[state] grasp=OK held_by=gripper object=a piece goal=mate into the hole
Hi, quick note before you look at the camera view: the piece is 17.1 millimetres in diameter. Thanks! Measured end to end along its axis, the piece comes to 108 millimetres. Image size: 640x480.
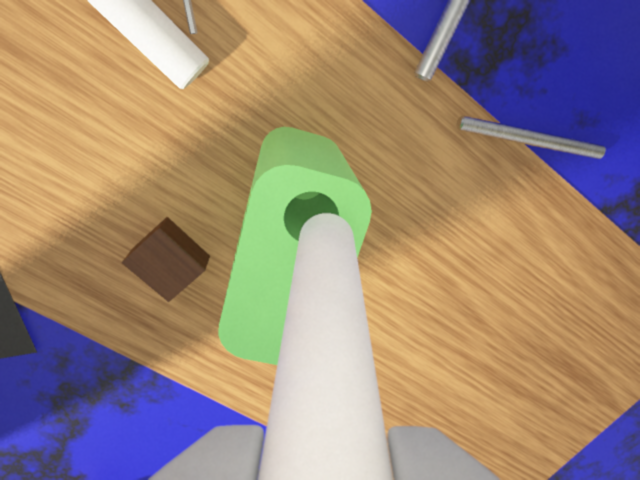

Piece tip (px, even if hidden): (326, 238)
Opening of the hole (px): (311, 218)
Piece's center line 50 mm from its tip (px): (326, 317)
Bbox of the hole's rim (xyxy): [283, 191, 339, 243]
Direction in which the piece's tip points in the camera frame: [0.01, -0.33, 0.94]
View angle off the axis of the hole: 19.9°
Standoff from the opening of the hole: 1.9 mm
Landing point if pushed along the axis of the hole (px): (326, 236)

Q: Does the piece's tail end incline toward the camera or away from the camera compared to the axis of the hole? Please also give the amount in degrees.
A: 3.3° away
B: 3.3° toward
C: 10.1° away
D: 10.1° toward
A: B

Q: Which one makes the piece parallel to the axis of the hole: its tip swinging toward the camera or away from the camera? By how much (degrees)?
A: Toward, 3.3°

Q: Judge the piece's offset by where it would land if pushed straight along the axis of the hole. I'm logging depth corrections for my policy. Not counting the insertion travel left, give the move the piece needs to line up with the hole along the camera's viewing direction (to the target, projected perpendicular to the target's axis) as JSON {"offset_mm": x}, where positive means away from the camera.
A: {"offset_mm": -6.9}
